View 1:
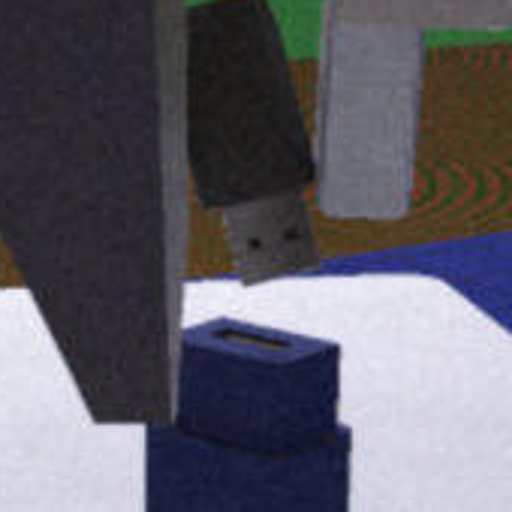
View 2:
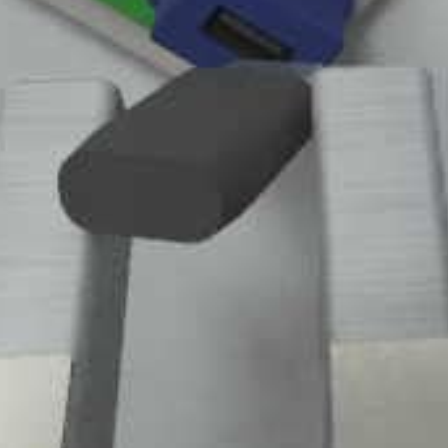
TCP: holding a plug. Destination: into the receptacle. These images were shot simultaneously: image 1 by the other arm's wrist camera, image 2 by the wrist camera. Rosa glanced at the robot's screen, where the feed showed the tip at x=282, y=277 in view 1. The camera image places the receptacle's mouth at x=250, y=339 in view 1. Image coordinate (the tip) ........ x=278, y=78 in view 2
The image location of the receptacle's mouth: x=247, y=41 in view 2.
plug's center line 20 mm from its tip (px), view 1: x=246, y=143
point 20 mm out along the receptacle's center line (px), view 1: x=254, y=204
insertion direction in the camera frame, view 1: [-0.03, 0.98, 0.22]
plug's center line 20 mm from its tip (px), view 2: x=221, y=126
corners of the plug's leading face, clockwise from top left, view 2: x=233, y=58, x=323, y=63, x=324, y=98, x=234, y=91
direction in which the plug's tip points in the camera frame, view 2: [0.27, -0.26, 0.93]
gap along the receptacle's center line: 9.4 mm
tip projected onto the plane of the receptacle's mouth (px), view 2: x=279, y=43
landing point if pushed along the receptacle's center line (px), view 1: x=280, y=340

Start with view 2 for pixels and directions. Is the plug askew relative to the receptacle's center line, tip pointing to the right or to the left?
right

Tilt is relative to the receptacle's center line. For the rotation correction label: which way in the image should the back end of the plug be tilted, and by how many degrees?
Right, 18°

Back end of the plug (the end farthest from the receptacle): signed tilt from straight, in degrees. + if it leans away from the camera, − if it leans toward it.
-13°

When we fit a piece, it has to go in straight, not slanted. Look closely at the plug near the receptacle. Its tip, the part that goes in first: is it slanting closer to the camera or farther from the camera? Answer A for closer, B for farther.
B

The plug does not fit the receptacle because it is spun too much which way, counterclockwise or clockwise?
counterclockwise

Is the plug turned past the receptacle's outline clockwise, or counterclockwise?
counterclockwise

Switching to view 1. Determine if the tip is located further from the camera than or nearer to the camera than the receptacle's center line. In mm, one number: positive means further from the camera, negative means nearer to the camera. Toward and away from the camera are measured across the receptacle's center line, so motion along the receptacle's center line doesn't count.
-0.3
